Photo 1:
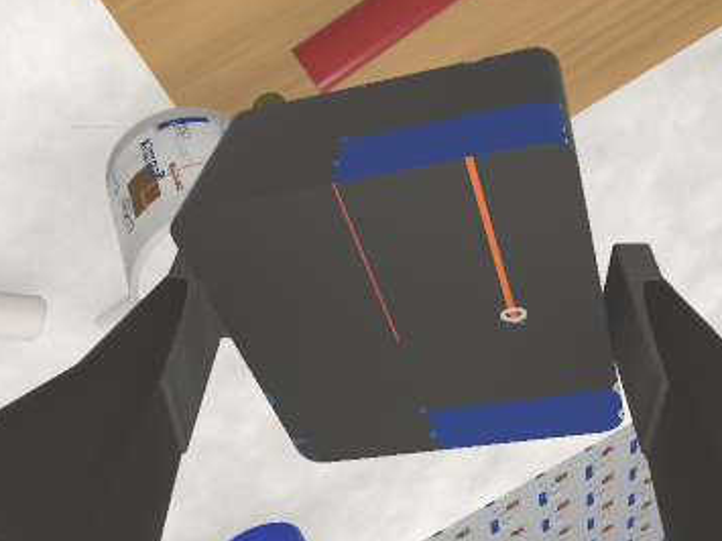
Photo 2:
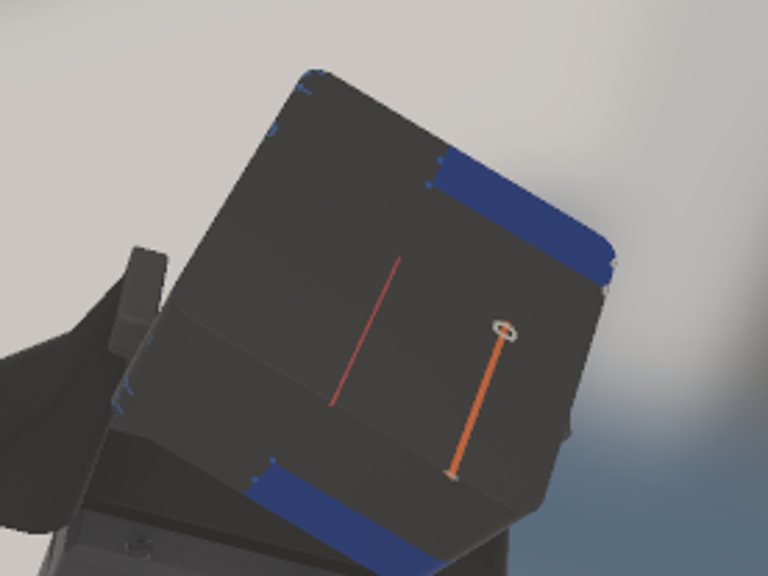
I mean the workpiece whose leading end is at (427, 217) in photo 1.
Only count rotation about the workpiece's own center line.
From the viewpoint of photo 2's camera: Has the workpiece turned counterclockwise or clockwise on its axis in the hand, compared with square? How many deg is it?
Clockwise, 16°
